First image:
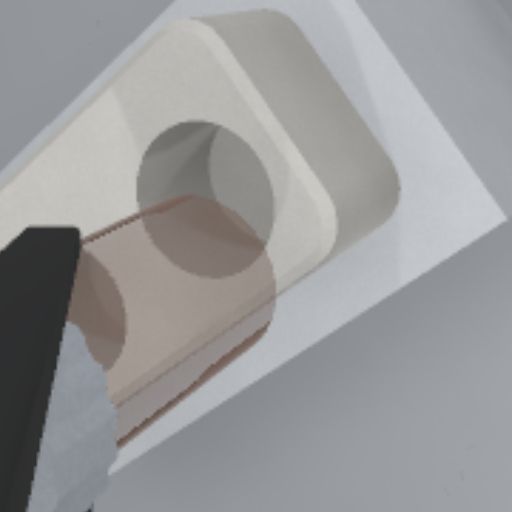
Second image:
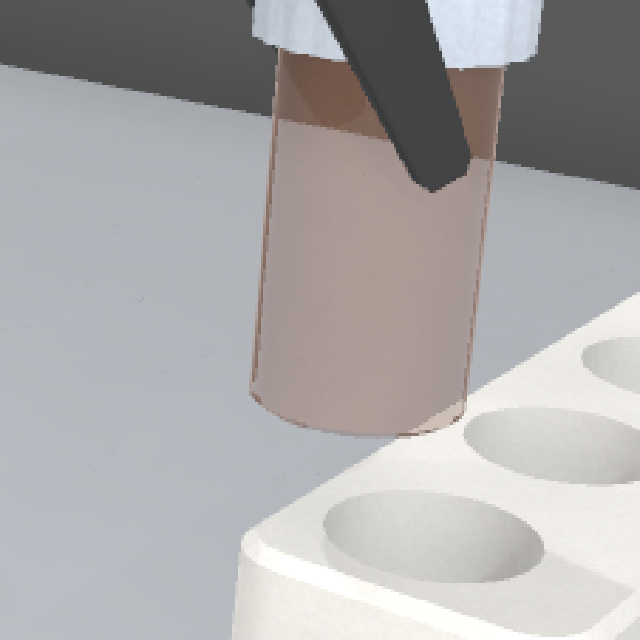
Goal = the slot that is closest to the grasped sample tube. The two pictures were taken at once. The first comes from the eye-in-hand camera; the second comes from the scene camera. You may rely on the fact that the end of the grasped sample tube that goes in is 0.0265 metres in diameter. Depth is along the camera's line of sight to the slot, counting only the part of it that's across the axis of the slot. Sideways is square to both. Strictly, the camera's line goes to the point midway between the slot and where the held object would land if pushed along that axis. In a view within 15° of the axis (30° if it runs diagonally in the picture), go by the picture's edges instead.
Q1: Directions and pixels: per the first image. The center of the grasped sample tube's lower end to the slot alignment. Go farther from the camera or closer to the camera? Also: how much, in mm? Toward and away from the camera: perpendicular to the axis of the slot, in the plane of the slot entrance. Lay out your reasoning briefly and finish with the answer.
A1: The first image: leading end at x=203, y=275, slot at x=203, y=200
The second image: leading end at x=356, y=405, slot at x=433, y=534
Let g be the gap along the axis, d the offset away from the first image's camera, and s the offset downward in the first image
s ≈ 11.0 mm
In the first image it looks 4.3 mm out along the axis: 0.56 g + 0.83 d - 0.05 s = 4.3
In the second image it looks 14.6 mm out along the axis: 0.91 g + 0.34 d + 0.23 s = 14.6
Solving: g = 14.8 mm, d = -4.2 mm
So: 4.2 mm farther
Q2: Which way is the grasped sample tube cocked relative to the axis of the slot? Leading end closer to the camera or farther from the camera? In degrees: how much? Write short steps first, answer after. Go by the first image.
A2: Leading end at x=203, y=275
30 mm back along its center line: x=84, y=348
If it were straight, that would be at x=85, y=337
The difference has a component of 5.9 px farther from the camera
At about 5.69 px/mm, that's 5.9 / 5.69 = 1.0 mm
Its rear end leans asin(1.0 / 30) = 2° that way, so its leading end points closer to the camera
So: 2° closer
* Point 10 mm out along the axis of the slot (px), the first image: x=171, y=214
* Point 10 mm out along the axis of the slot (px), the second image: x=442, y=461
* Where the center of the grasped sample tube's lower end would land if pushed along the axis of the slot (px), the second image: x=343, y=512
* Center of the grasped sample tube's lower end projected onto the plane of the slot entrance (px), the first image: x=248, y=252
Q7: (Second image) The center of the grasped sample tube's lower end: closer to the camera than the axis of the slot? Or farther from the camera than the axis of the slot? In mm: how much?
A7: 3.2 mm farther
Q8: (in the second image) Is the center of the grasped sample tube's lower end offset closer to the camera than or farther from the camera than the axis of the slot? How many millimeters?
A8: 3.2 mm farther
